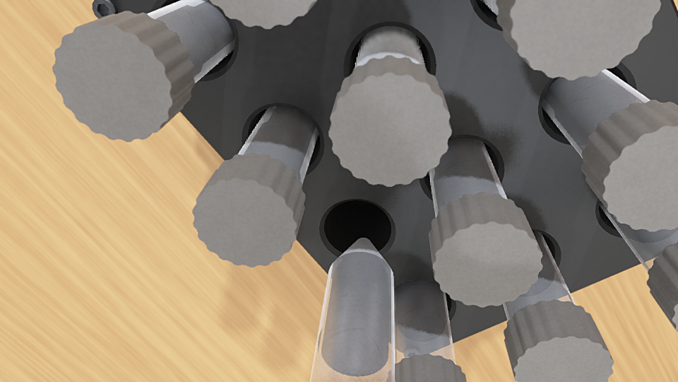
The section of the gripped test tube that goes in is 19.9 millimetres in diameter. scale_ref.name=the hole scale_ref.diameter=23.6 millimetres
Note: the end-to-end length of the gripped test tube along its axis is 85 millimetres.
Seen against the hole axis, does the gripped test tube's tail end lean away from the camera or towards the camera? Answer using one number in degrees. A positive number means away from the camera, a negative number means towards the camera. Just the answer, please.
0.0

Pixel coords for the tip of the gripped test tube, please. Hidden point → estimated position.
(363, 243)

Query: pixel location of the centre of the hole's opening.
(357, 231)

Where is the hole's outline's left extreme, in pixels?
(323, 228)

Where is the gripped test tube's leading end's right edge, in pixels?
(370, 244)

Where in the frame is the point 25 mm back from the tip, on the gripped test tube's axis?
(359, 294)

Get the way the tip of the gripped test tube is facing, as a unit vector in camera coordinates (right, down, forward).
[0.09, -0.49, 0.87]

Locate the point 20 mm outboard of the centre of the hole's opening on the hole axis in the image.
(353, 267)

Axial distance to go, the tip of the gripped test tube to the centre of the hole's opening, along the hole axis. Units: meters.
0.0067 m

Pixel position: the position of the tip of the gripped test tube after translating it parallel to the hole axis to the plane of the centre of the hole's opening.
(364, 232)
